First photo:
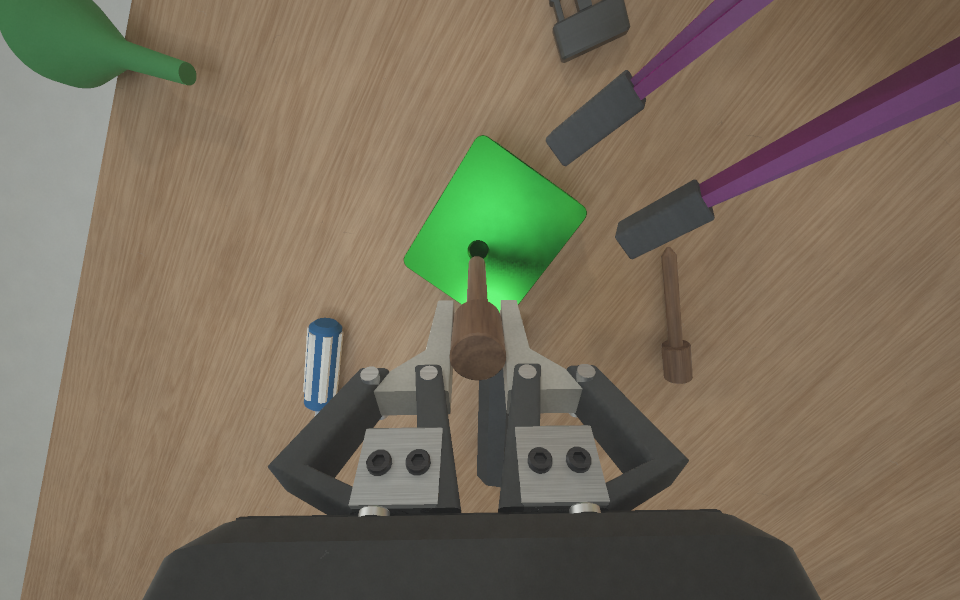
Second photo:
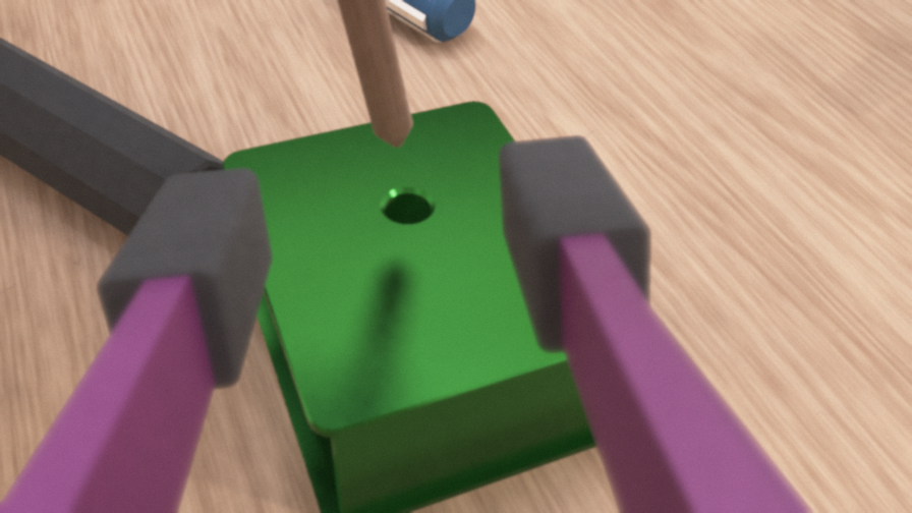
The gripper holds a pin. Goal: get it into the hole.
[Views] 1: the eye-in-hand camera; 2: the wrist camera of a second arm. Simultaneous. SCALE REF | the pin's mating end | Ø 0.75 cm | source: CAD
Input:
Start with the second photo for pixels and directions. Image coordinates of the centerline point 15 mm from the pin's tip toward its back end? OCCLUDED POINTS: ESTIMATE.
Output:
(381, 80)
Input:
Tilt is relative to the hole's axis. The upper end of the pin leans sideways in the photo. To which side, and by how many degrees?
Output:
Left, 10°
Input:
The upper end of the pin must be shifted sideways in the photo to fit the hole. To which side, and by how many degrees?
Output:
Right, 10°
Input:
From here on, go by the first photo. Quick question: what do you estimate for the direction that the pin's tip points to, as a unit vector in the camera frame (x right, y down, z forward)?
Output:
[-0.01, -0.42, 0.91]
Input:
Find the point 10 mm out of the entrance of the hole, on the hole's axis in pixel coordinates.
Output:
(475, 255)
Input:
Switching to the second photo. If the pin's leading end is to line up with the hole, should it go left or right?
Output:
Right
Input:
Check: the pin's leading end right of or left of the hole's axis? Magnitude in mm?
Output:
1.9 mm left
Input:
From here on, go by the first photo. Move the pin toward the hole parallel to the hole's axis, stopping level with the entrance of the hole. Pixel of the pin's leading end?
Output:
(481, 253)
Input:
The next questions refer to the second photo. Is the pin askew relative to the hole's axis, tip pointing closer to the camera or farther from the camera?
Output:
Farther
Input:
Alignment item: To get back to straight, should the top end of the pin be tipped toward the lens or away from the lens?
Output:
The top end should be tipped 4° away from the lens.
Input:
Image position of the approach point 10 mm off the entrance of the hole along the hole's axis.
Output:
(407, 167)
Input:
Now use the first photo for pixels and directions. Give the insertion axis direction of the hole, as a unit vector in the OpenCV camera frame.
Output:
[0.14, -0.32, 0.94]
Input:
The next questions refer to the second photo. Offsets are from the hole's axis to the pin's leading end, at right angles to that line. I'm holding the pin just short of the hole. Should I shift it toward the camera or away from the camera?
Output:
I should shift it away from the camera.
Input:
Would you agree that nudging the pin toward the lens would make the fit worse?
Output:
Yes
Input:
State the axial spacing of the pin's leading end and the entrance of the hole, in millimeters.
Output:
16.6
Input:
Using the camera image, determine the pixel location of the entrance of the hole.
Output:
(407, 205)
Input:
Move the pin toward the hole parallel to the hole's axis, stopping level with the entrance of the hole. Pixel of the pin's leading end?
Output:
(398, 208)
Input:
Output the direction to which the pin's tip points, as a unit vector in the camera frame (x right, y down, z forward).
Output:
[0.13, 0.63, 0.76]
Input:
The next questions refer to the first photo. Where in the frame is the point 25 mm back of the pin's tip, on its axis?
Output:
(477, 281)
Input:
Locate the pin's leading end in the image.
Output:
(476, 261)
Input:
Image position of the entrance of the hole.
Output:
(478, 251)
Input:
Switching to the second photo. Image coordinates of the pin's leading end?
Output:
(397, 143)
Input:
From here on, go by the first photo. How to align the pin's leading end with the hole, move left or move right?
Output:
Left
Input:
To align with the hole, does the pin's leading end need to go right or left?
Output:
Left
